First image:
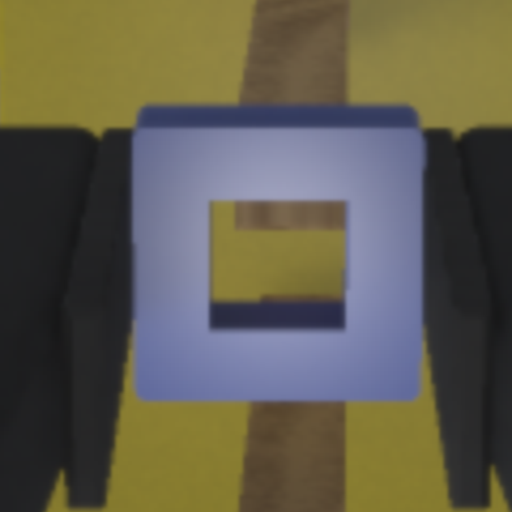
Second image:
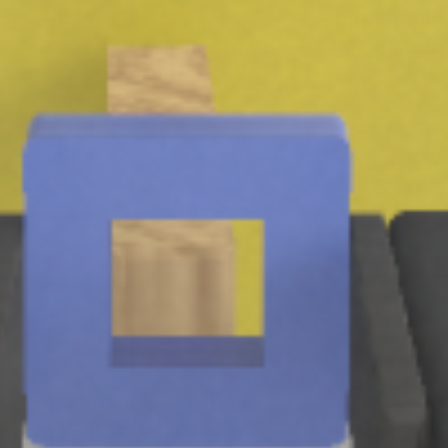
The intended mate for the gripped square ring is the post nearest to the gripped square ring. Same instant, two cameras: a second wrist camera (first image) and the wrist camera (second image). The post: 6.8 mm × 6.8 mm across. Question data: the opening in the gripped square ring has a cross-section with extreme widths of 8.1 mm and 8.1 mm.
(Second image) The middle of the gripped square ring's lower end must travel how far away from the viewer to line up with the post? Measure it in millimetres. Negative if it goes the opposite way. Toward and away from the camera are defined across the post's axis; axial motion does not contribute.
3.1
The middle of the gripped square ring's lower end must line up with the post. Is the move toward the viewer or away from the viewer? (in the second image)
Away
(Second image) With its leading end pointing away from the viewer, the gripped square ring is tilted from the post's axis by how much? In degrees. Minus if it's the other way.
1
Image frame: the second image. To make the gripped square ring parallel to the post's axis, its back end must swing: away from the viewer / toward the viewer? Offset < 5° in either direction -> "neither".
neither
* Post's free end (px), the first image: (290, 179)
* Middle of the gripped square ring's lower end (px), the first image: (277, 237)
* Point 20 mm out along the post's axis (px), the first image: (279, 297)
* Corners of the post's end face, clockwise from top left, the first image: (244, 135), (336, 136), (335, 224), (244, 223)
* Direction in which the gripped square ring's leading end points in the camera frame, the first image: [0.00, -0.18, 0.98]
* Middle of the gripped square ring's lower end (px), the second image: (187, 264)
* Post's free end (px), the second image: (173, 309)
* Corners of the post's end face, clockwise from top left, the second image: (121, 261), (224, 260), (224, 357), (122, 358)
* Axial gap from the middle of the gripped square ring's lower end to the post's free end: 1.6 mm
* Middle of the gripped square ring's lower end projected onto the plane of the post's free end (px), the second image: (186, 254)
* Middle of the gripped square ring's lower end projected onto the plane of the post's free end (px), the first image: (278, 229)
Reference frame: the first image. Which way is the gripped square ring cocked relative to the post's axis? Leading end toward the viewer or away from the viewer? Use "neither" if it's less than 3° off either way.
neither
